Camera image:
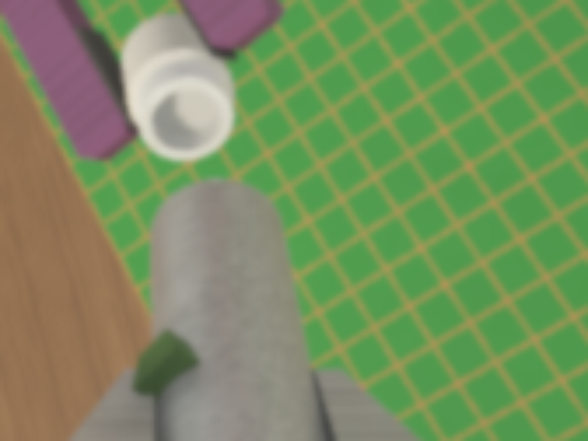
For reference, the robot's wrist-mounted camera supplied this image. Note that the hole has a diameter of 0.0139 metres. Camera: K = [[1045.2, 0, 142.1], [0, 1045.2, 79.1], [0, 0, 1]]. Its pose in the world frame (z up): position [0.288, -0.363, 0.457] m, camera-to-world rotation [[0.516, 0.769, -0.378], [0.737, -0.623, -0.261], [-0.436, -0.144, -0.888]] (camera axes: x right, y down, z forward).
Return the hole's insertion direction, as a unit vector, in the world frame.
[-0.74, 0.00, -0.67]

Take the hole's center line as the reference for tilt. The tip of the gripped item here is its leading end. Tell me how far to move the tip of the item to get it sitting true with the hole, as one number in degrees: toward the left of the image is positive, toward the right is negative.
5°

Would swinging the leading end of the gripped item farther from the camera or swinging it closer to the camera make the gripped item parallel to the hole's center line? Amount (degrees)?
closer, 1°

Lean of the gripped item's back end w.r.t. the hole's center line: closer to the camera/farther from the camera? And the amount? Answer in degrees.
closer, 1°

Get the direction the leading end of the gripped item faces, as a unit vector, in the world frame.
[-0.70, 0.06, -0.72]

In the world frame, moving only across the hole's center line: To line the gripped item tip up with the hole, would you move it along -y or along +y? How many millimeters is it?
-y, 2 mm

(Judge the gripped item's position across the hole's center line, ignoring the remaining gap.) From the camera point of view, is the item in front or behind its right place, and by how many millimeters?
In front, 4 mm

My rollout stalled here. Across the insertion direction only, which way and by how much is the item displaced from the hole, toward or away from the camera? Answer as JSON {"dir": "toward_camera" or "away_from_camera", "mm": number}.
{"dir": "toward_camera", "mm": 4}

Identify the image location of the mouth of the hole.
x=187, y=120

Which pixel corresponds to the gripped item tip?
x=214, y=210

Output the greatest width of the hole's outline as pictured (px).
73 px

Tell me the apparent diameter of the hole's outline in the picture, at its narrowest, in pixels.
62 px

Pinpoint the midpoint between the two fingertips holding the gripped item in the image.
x=231, y=388

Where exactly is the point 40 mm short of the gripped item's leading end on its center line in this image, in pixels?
x=233, y=395

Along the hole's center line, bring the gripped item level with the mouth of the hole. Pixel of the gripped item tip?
x=187, y=103

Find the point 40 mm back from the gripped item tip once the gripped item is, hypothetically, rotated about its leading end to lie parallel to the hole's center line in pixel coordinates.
x=261, y=394

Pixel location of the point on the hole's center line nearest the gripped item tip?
x=214, y=230
